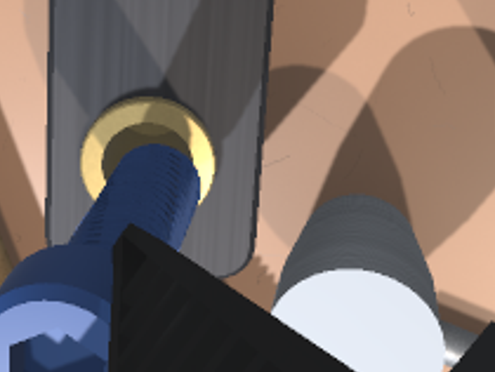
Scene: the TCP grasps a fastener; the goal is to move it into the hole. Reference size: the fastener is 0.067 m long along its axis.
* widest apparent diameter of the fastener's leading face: 83 px
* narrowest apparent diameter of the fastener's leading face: 75 px
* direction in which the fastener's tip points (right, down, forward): [0.28, -0.29, 0.92]
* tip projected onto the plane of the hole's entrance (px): (158, 166)

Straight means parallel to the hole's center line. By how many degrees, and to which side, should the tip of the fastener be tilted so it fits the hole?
10° to the left

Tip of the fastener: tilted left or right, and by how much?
Right by 10°
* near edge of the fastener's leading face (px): (160, 145)
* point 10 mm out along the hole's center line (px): (145, 187)

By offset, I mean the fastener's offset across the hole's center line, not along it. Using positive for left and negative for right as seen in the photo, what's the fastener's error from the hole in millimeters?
-2 mm

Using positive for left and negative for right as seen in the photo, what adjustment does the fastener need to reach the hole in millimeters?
+2 mm
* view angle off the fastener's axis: 24 deg
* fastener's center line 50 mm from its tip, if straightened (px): (150, 326)
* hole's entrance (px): (147, 165)

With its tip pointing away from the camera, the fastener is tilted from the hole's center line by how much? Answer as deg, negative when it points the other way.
1
